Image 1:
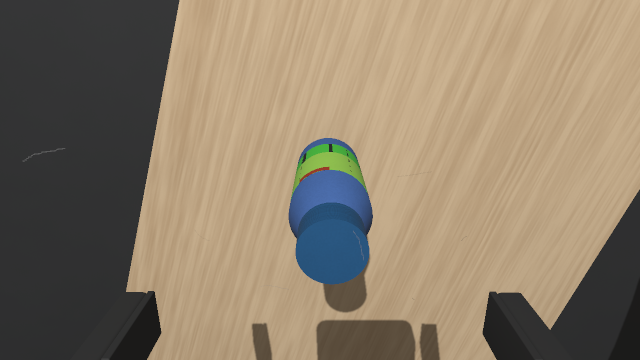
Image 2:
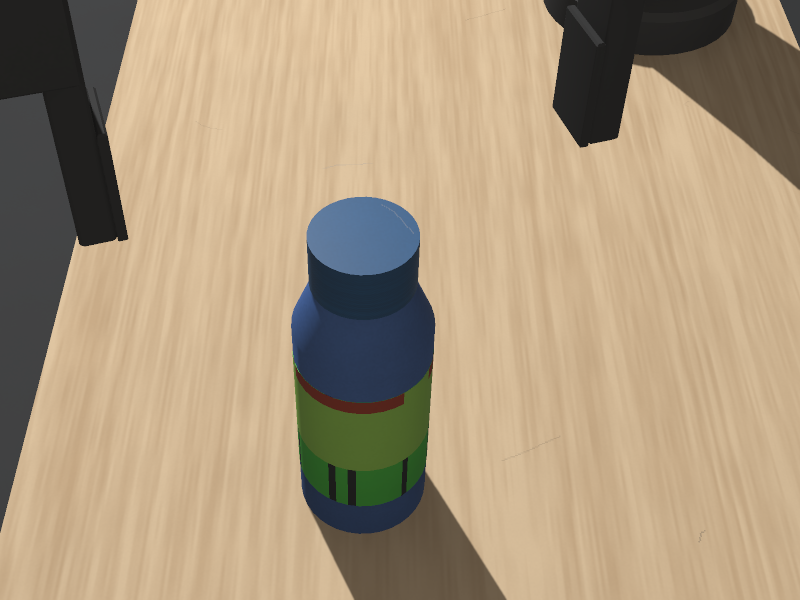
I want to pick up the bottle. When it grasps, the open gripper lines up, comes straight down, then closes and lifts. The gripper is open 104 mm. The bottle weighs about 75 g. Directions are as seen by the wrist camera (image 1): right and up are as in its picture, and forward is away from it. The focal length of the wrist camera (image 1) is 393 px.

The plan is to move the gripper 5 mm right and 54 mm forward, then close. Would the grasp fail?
Yes.

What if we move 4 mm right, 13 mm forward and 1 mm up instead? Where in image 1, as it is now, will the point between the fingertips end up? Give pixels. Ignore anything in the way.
[333, 295]

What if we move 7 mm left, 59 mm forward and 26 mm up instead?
[306, 214]
